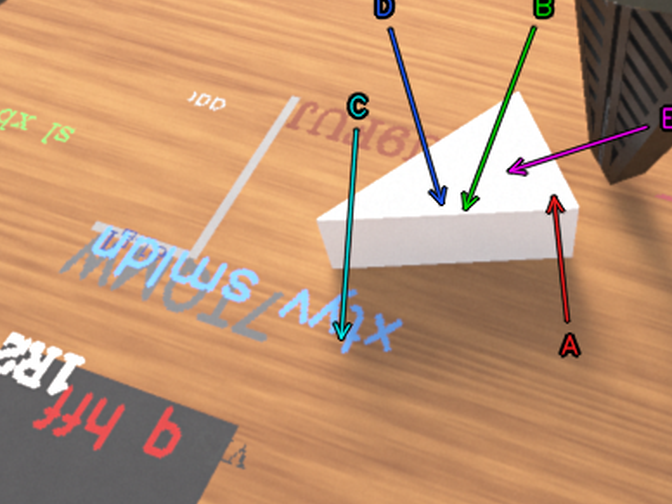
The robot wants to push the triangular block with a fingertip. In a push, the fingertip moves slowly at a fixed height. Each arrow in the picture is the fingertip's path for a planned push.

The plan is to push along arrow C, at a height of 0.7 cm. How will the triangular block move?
It slides, and turns counterclockwise by about 30° (seen from above).

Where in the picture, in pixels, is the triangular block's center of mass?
[474, 196]

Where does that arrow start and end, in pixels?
From [356, 129] to [341, 338]
